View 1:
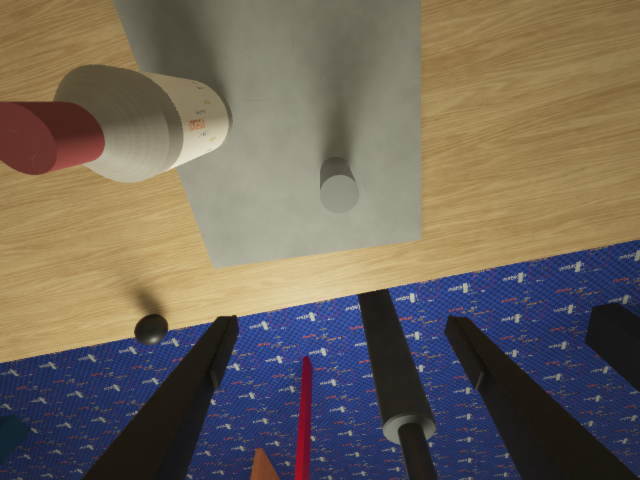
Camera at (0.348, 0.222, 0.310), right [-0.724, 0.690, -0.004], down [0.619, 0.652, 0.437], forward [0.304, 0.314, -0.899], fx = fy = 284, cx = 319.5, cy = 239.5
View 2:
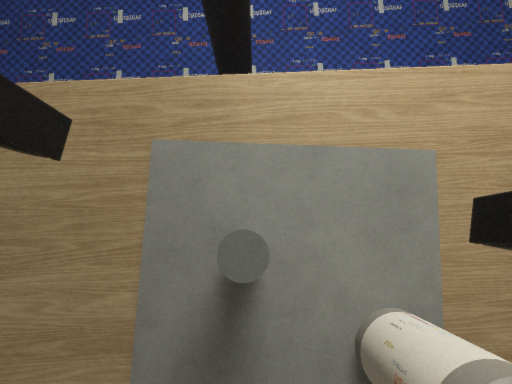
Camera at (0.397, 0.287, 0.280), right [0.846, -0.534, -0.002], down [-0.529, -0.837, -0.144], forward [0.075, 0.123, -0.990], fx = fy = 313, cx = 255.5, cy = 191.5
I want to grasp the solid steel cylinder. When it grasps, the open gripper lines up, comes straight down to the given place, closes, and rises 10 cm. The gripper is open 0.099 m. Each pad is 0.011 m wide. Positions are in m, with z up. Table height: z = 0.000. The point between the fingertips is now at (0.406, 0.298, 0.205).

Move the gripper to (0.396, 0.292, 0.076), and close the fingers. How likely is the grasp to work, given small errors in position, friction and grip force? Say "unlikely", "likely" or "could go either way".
unlikely

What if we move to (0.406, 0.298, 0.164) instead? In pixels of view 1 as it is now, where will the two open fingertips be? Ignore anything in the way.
(256, 275) and (418, 275)
